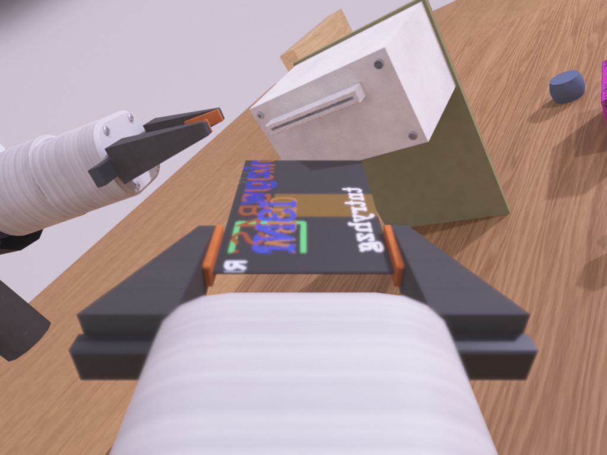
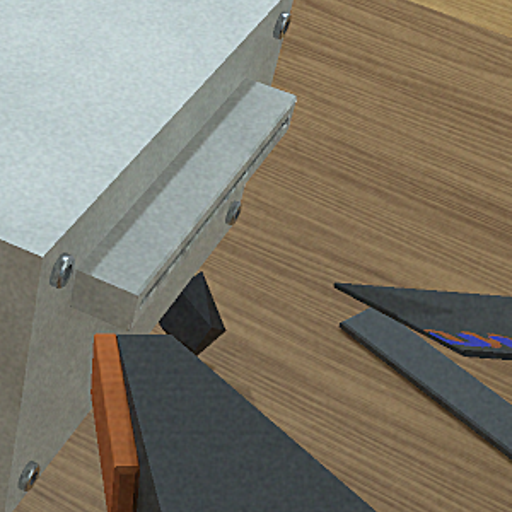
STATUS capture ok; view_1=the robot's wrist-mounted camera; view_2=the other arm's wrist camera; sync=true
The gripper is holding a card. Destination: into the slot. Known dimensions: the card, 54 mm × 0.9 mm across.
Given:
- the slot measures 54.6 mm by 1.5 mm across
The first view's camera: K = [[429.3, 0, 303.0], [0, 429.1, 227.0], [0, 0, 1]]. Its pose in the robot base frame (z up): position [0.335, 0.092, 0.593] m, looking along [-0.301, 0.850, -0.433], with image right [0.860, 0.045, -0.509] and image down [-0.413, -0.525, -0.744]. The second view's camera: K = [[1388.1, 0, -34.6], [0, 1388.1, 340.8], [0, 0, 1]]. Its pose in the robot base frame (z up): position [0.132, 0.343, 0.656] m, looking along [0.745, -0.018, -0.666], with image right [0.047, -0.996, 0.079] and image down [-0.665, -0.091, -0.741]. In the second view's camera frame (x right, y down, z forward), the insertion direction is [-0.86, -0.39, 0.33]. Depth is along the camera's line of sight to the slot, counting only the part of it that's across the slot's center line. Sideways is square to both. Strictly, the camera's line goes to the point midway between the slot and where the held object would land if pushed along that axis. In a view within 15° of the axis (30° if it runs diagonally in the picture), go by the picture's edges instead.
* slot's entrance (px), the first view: [308, 115]
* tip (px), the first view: [303, 160]
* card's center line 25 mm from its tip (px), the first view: [303, 184]
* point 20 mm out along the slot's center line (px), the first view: [290, 136]
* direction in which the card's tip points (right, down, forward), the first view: [0.00, -0.52, 0.85]
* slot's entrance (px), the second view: [221, 203]
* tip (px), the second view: [389, 314]
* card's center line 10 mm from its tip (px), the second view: [456, 319]
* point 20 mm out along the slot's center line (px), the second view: [353, 255]
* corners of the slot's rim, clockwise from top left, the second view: [286, 118], [284, 126], [143, 304], [145, 296]
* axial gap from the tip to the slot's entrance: 26.9 mm
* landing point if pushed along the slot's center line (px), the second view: [219, 246]
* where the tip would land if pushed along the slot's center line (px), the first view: [326, 131]

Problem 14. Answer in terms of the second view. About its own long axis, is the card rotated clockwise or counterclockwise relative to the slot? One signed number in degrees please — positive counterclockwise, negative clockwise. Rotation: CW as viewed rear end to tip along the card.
-31

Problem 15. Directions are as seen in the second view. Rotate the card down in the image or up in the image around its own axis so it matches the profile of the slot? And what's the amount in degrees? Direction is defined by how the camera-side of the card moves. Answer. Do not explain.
down, 31 deg

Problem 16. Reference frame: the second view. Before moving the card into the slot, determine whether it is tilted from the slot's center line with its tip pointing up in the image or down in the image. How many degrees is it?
down, 16 deg

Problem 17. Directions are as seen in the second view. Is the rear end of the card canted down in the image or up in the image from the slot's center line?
up

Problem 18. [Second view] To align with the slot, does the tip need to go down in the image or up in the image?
up

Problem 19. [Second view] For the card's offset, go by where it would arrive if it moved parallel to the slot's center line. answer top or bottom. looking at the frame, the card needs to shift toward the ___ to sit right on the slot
top

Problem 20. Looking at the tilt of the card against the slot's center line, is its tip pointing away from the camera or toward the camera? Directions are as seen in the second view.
toward

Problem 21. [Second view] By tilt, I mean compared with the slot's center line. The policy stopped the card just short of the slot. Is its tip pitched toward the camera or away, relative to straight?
Its tip is pitched toward the camera.

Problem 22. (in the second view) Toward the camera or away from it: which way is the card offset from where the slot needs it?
Away

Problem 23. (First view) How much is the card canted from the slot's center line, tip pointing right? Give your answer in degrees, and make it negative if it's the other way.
-13
